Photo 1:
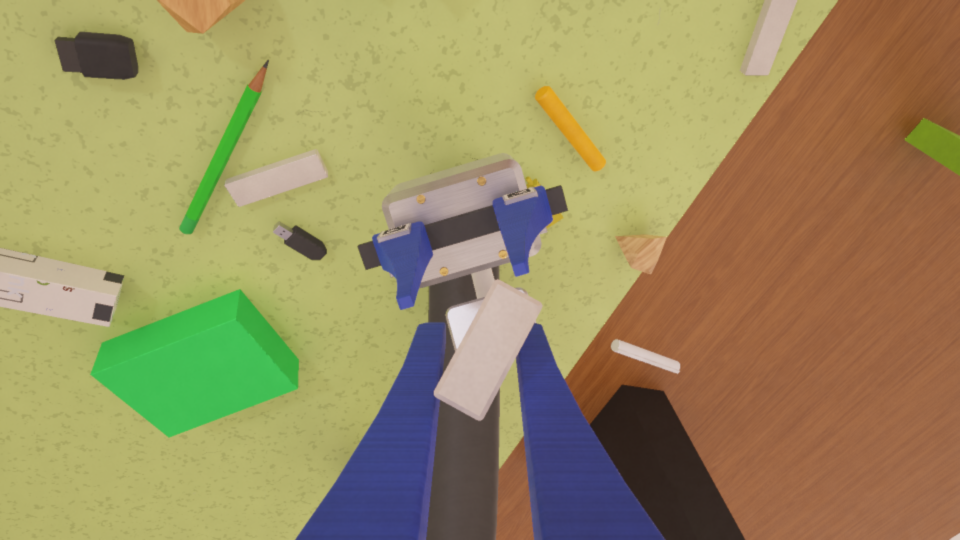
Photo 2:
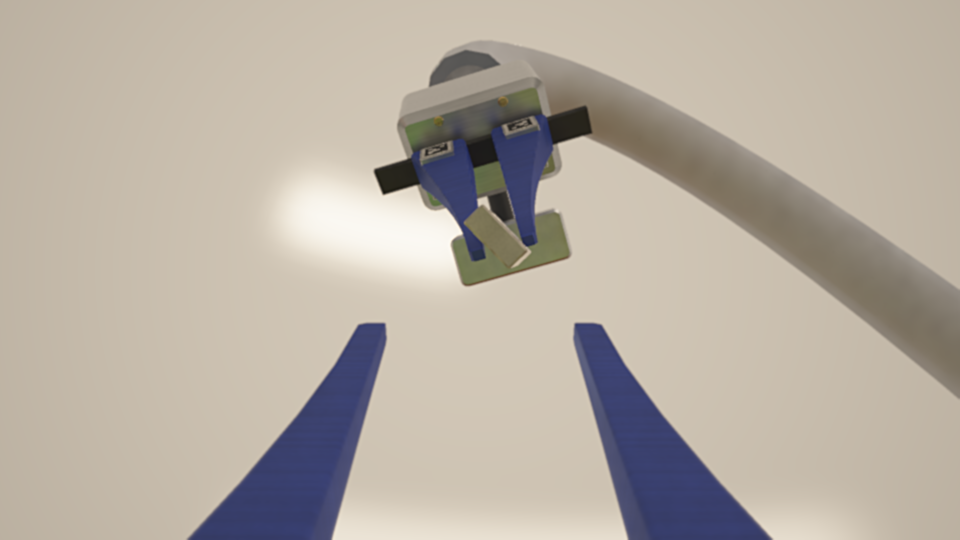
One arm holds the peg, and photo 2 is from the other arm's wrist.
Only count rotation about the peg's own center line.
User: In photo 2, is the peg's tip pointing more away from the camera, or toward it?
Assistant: toward
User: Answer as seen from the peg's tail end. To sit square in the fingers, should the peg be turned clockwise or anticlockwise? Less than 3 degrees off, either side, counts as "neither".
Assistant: anticlockwise
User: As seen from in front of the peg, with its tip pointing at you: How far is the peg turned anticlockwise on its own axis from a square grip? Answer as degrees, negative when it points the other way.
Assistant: 29
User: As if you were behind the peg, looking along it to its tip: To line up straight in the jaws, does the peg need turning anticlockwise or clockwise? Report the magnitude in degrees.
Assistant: 29 degrees anticlockwise
